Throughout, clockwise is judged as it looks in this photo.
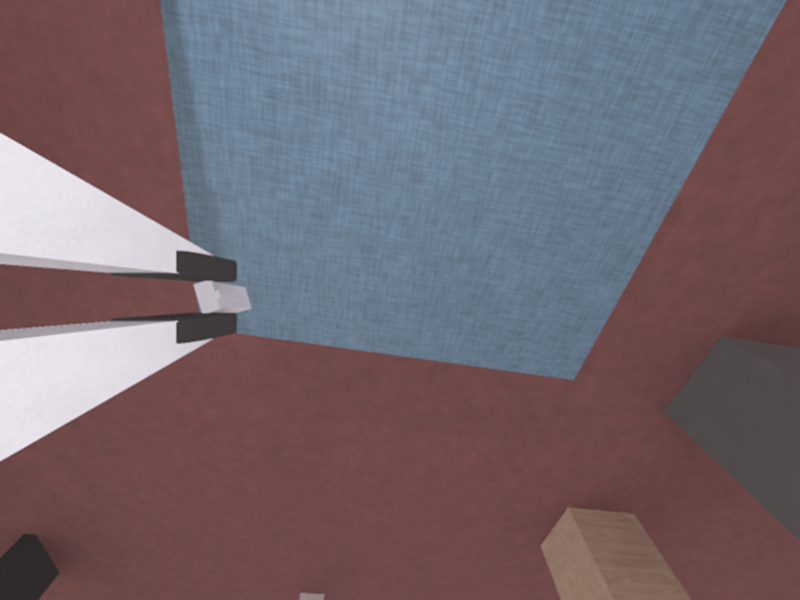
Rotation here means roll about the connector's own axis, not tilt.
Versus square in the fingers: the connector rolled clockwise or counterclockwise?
counterclockwise

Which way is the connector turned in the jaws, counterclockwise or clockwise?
counterclockwise
